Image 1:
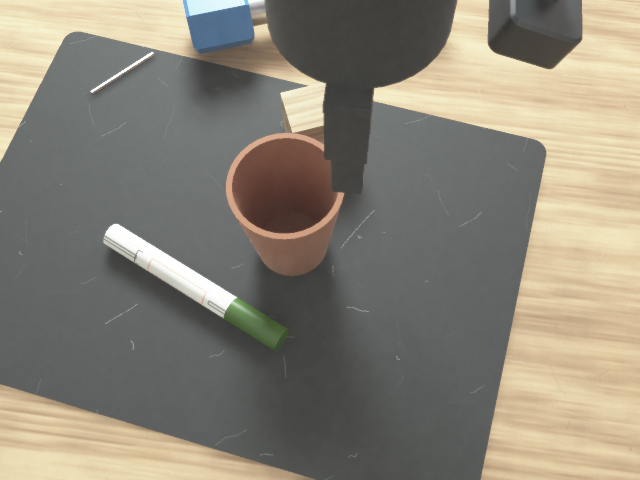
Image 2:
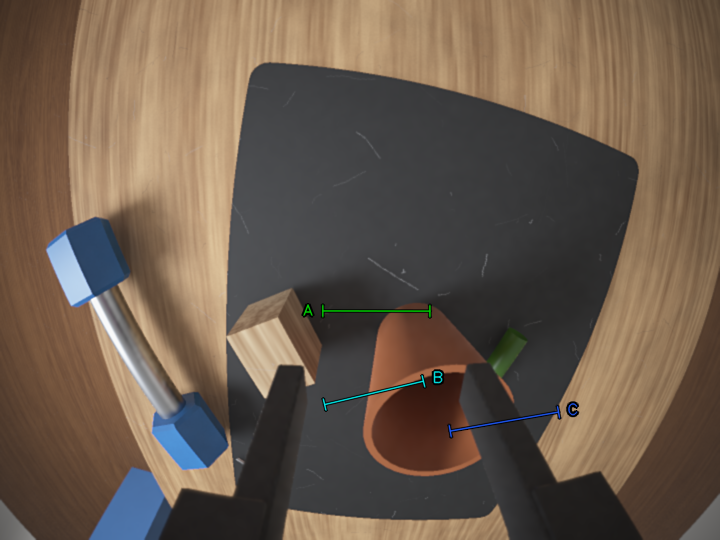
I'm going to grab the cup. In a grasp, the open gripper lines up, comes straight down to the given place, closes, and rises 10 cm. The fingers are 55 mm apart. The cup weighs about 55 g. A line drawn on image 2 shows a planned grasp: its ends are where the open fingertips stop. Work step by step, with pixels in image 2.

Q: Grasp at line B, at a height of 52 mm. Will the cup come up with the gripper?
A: Open fingertips: (324, 404) and (423, 381)
Way in: clear.
The fingers overlap it by 36 mm from their tips.
Width at the pads: 8 mm
Once gripped, the pads press on it about 10° from head-on.
Weight: about 55 g
Center of mass: (425, 372), 31 mm horizontally from the middle of where it's gripped
The pads can hold that.
Answer: Yes
